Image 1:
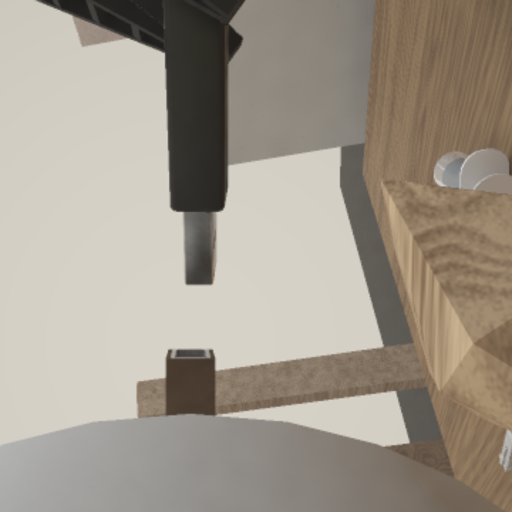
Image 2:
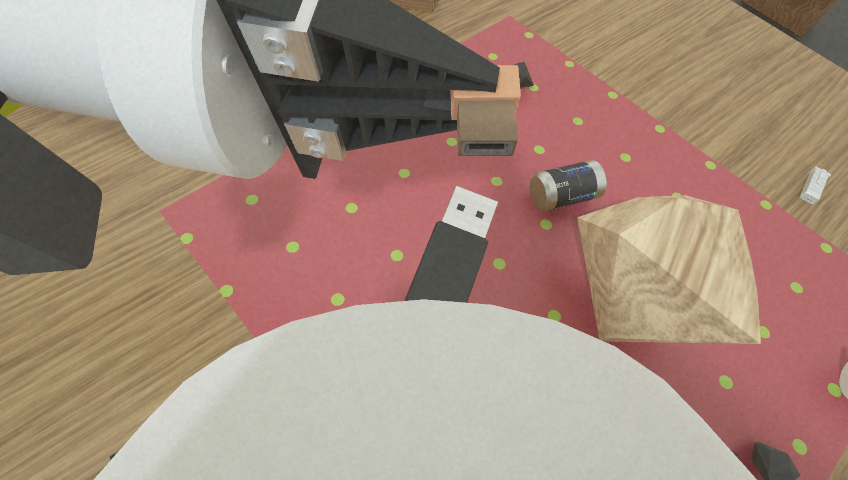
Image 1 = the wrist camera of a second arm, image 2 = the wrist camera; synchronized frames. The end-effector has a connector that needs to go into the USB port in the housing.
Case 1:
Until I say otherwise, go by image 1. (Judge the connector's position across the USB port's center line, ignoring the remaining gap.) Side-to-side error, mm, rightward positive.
1.8 mm
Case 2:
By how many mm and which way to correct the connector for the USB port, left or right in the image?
1.8 mm left
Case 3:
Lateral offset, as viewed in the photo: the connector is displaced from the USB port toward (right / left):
Right
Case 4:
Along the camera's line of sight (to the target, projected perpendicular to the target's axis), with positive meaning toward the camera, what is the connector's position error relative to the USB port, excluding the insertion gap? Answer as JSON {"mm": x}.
{"mm": 3.6}
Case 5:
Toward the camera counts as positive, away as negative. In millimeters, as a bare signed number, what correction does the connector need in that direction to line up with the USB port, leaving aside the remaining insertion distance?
-3.6
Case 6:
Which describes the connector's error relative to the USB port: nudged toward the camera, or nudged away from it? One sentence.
It's nudged toward the camera.
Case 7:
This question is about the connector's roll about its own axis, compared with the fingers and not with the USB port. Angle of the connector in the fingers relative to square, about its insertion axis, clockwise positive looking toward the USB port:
+6°
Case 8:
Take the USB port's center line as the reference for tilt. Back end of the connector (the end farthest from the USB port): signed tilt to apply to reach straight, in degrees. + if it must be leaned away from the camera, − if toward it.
21°
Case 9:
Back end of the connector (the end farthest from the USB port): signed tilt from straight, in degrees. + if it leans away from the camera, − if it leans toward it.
-21°
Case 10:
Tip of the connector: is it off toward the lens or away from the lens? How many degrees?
Away from the lens, 21°
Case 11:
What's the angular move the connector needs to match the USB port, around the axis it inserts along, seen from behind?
5 degrees counterclockwise
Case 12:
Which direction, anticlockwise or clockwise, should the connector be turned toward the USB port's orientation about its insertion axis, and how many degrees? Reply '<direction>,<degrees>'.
anticlockwise,5
